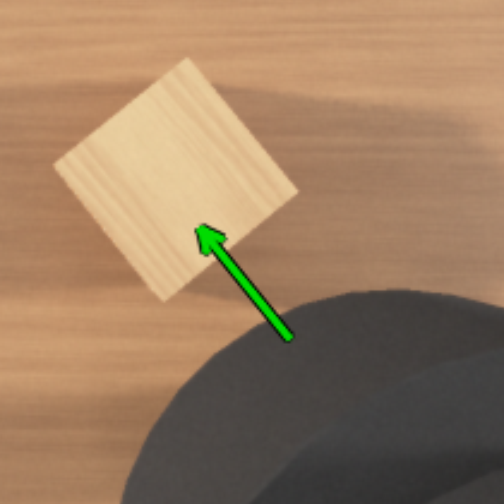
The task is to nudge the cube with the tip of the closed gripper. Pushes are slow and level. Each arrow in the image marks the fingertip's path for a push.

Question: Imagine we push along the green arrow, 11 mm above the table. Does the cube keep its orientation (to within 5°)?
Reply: Yes
